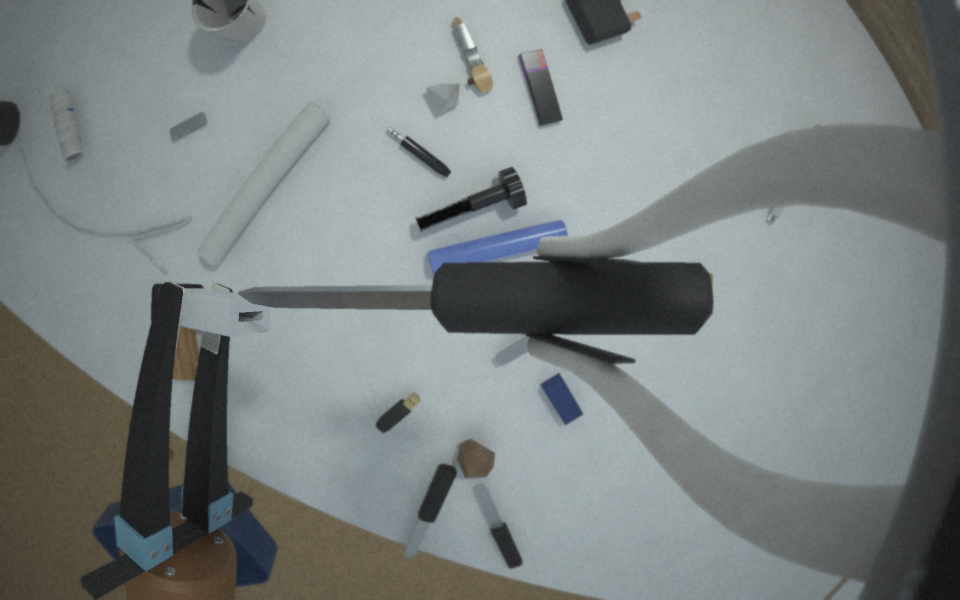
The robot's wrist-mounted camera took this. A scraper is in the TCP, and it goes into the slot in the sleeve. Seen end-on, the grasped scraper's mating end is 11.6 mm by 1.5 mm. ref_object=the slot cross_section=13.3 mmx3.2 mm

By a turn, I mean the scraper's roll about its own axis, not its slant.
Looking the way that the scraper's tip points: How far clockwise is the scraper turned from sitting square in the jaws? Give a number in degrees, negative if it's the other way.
26

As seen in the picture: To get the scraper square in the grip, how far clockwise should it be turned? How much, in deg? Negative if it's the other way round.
-26

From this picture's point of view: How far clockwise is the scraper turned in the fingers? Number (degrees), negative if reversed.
26

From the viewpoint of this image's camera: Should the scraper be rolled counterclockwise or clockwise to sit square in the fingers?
Counterclockwise
